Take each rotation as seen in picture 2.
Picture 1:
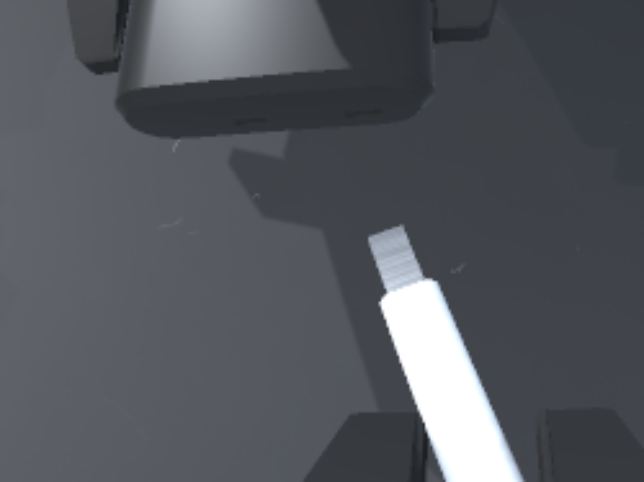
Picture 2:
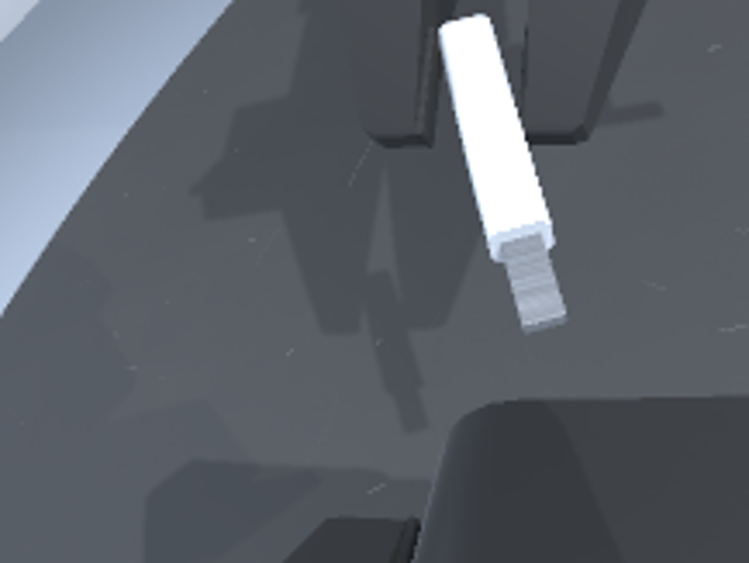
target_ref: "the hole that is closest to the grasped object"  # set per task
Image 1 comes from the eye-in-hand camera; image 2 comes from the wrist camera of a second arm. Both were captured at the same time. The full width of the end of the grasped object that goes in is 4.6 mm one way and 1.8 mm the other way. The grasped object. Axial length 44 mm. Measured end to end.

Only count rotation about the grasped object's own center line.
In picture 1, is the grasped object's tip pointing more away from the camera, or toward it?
away

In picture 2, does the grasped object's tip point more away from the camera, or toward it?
toward
